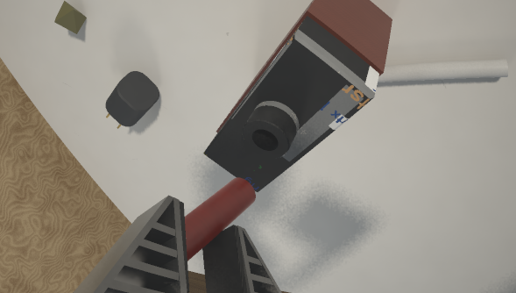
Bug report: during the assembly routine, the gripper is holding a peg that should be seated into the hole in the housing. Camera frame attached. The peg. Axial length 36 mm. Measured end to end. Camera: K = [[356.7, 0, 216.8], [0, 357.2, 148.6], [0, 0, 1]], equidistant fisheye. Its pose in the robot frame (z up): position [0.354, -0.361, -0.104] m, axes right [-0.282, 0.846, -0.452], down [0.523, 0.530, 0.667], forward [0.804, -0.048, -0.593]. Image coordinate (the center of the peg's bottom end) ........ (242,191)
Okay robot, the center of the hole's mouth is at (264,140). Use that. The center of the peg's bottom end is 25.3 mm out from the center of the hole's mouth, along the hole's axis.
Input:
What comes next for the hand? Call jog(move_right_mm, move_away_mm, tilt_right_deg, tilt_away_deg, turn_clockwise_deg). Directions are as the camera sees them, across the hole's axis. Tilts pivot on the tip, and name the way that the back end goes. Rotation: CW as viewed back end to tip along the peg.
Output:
jog(-1.9, 2.1, 15, 11, 0)
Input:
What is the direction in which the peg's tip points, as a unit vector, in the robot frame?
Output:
[0.16, 0.28, -0.95]
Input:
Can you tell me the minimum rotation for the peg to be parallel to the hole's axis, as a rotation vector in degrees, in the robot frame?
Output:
[-16, 9, 0]
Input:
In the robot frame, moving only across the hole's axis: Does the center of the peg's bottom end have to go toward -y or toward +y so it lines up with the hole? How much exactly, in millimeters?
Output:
-y, 1.7 mm
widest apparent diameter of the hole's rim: 28 px
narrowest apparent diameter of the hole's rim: 19 px
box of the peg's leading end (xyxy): [230, 177, 255, 205]
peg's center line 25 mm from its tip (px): (190,234)
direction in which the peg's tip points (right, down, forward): [0.62, -0.40, 0.68]
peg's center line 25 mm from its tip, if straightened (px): (205,255)
